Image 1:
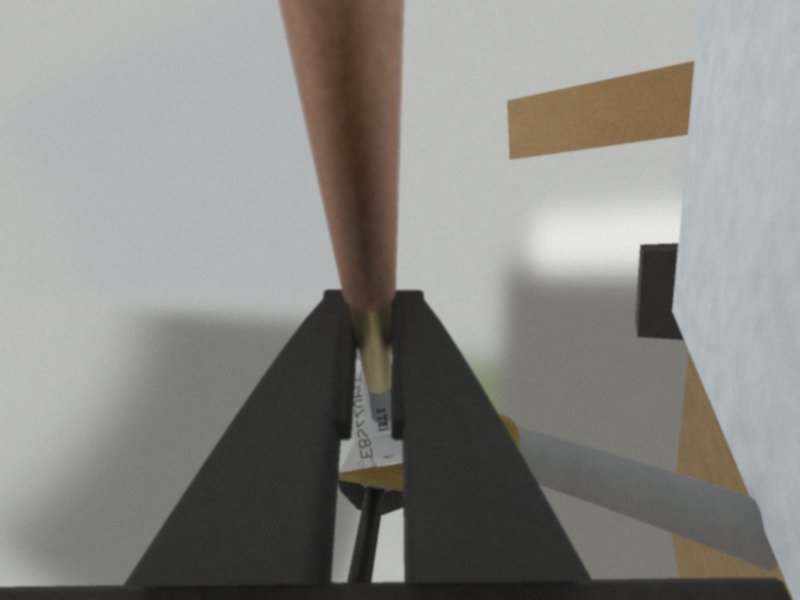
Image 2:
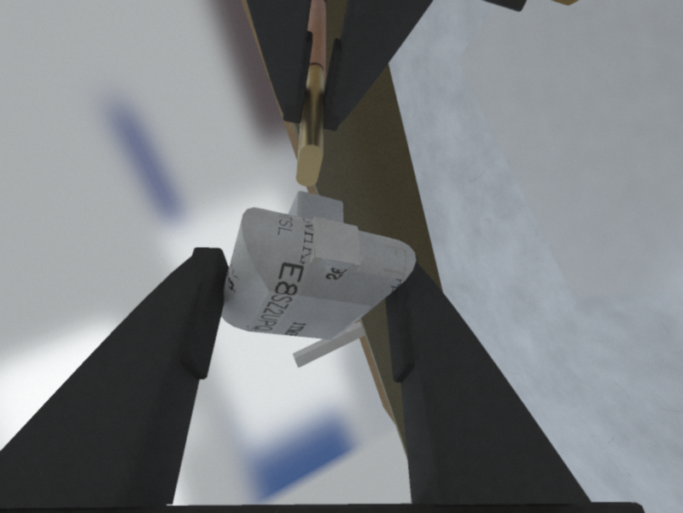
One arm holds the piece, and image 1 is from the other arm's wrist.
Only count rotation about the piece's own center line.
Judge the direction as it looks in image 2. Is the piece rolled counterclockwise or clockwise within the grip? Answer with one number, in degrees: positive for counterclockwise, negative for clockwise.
-19
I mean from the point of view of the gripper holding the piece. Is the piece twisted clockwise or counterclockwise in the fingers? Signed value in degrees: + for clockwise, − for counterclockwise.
19
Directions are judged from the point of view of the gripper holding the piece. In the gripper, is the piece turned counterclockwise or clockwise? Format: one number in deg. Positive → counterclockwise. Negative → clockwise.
-19
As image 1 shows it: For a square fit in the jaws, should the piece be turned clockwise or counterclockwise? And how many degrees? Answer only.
19 degrees clockwise
